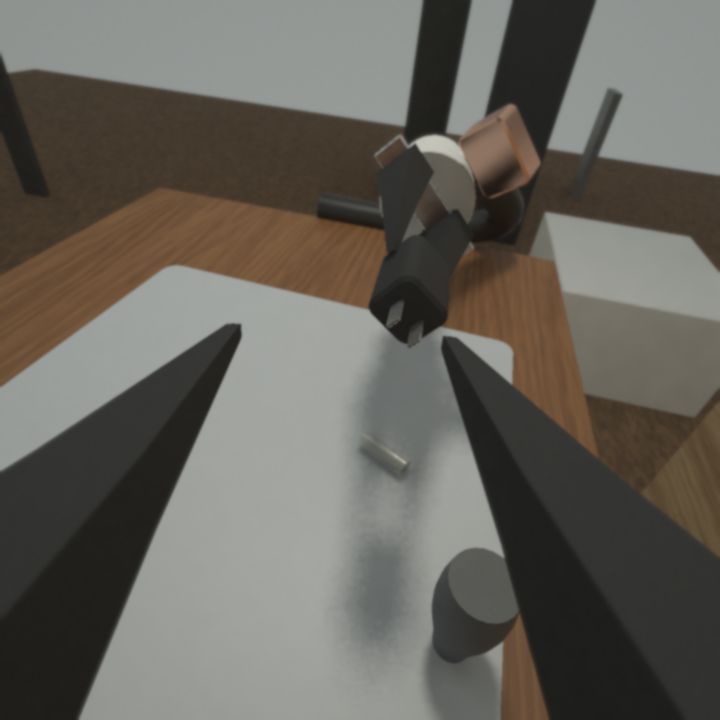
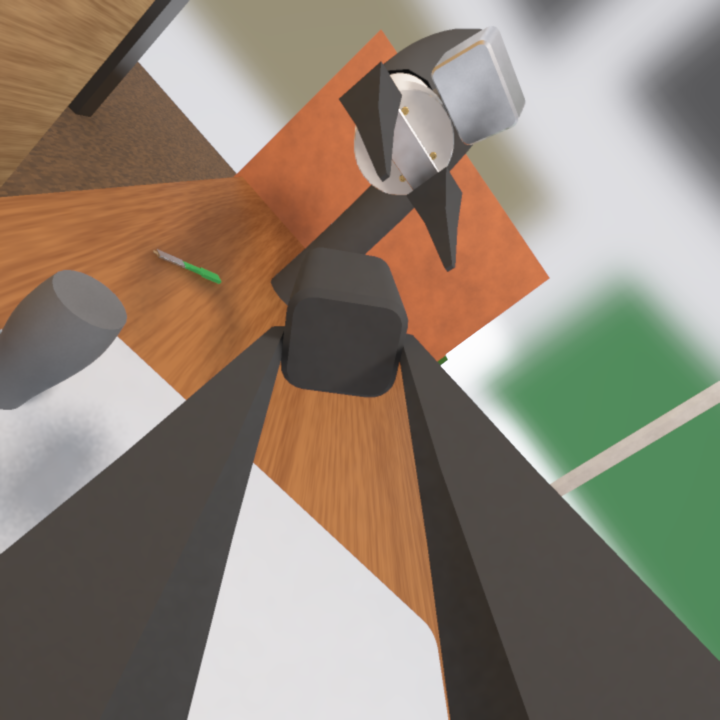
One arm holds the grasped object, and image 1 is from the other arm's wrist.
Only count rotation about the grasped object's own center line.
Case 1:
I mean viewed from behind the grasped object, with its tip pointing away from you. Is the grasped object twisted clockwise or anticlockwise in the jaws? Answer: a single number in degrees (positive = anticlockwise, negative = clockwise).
-6
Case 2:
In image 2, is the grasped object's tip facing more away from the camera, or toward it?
away
